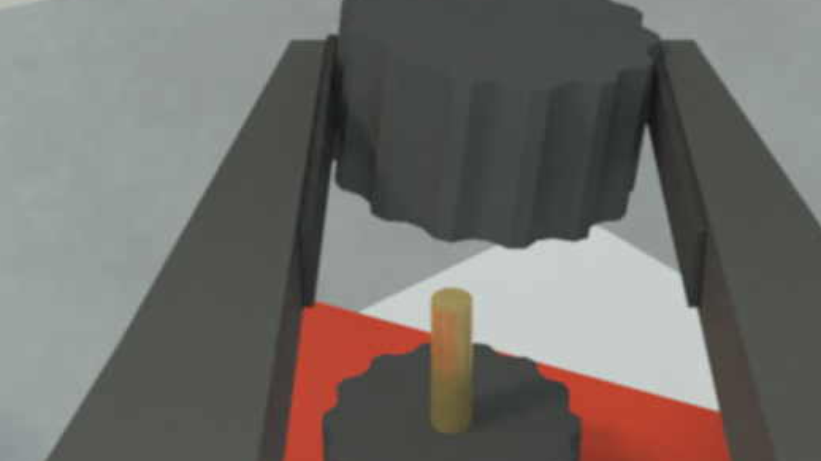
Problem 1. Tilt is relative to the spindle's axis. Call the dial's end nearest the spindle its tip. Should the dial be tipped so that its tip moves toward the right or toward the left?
Its tip should move toward the right.

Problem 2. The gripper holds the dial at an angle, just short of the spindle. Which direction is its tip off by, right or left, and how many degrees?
Left, 6 degrees

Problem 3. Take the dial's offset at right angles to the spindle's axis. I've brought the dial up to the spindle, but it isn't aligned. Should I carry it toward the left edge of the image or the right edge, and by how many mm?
The left edge, 3 mm

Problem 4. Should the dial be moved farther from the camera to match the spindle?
Yes

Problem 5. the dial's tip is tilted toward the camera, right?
yes

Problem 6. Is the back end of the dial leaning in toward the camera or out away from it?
away

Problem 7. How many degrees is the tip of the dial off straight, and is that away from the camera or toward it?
3°, toward the camera
